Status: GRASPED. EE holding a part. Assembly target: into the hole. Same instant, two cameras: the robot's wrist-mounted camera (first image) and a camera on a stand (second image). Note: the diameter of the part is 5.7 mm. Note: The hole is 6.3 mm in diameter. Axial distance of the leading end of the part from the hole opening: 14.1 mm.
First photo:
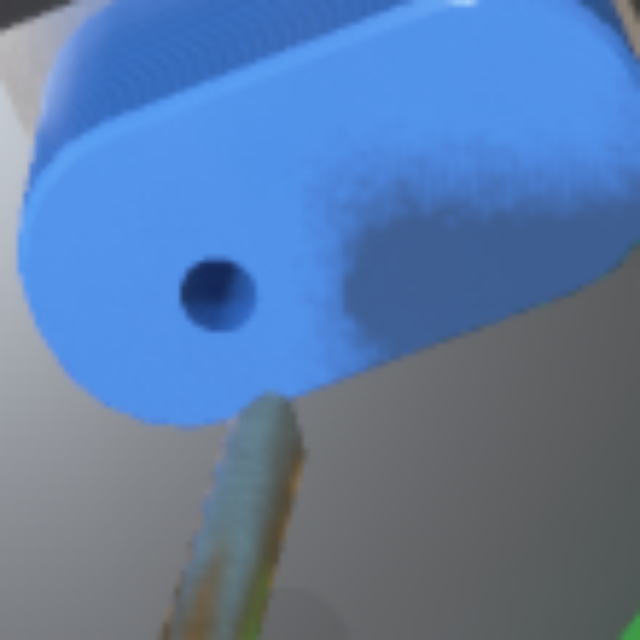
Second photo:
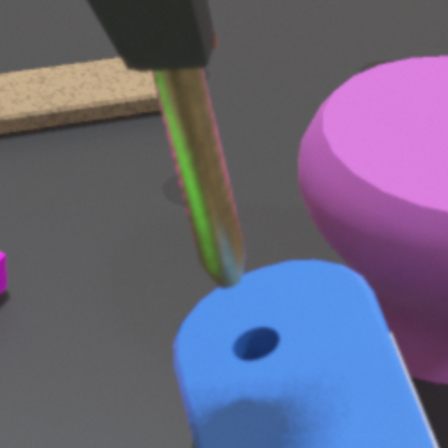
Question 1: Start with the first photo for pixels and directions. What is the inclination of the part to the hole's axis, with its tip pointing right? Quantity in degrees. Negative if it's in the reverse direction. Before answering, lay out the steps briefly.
Tip at (275, 411)
10 mm back along its center line: (244, 518)
If it were straight, that would be at (279, 527)
The difference has a component of 34.8 px left
At about 14.95 px/mm, that's 34.8 / 14.95 = 2.3 mm
Its tail end leans asin(2.3 / 10) = 13° that way, so its tip points right
Answer: 13

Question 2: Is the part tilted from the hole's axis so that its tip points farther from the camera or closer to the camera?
Farther

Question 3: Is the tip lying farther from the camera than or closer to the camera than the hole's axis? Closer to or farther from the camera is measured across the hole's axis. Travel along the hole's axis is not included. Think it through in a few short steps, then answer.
The first photo: tip at (275, 411), hole at (218, 295)
The second photo: tip at (229, 282), hole at (256, 343)
Let g be the gap along the axis, d the offset away from the first photo's camera, and s the offset to the right in the first photo
s ≈ 4.3 mm
In the first photo it looks 6.9 mm out along the axis: 0.6 g + 0.8 d - 0.02 s = 6.9
In the second photo it looks -0.3 mm across the axis (right is positive): -0.9 d - 0.44 s = -0.3
Solving: g = 14.0 mm, d = -1.8 mm
Answer: Closer

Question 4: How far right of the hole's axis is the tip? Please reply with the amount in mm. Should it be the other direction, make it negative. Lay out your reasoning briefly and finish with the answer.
Tip at (275, 411), hole at (218, 295)
Gap along the axis ≈ 14.1 mm
Pushed straight in, it lands at (270, 276)
Its miss has a component of 52.5 px right
Scale that way ≈ 12.31 px/mm
Offset = 52.5 / 12.31 = 4.3 mm
Answer: 4.3
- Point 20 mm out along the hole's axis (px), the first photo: (216, 499)
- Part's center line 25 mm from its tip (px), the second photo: (181, 86)
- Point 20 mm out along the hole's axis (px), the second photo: (207, 223)
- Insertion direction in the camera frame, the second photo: [0.24, 0.67, 0.70]
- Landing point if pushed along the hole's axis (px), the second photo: (262, 366)
